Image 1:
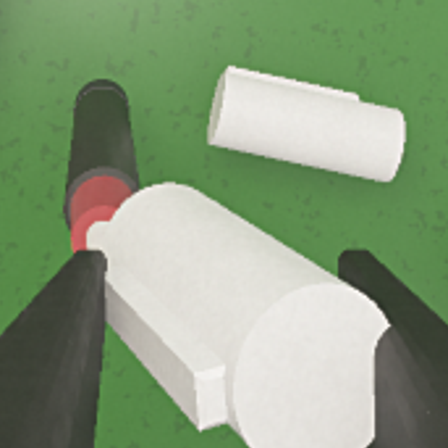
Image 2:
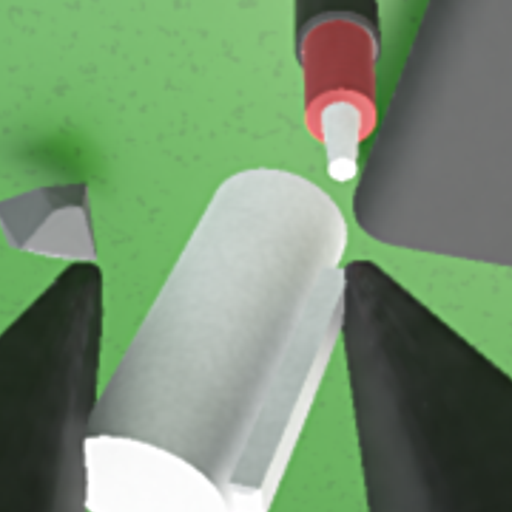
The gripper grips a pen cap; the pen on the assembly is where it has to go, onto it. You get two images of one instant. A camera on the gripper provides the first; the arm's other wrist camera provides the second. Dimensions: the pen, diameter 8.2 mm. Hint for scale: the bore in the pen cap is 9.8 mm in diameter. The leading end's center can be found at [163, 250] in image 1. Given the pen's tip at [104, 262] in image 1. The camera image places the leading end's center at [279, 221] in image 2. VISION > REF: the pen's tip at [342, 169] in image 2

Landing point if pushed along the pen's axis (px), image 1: [160, 235]
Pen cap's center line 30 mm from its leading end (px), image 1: [290, 355]

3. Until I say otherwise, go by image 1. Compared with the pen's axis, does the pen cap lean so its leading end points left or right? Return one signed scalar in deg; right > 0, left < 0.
-16
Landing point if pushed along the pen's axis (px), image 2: [280, 187]
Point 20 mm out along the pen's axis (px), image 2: [346, 312]

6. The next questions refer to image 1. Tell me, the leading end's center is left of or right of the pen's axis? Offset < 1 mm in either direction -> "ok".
Right

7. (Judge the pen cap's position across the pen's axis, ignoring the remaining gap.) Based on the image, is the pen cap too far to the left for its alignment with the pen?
No
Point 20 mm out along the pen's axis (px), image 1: [105, 332]
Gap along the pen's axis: 5.2 mm
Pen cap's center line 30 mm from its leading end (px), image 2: [165, 451]

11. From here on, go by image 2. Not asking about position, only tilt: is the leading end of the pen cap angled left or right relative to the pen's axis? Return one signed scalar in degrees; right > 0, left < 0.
16
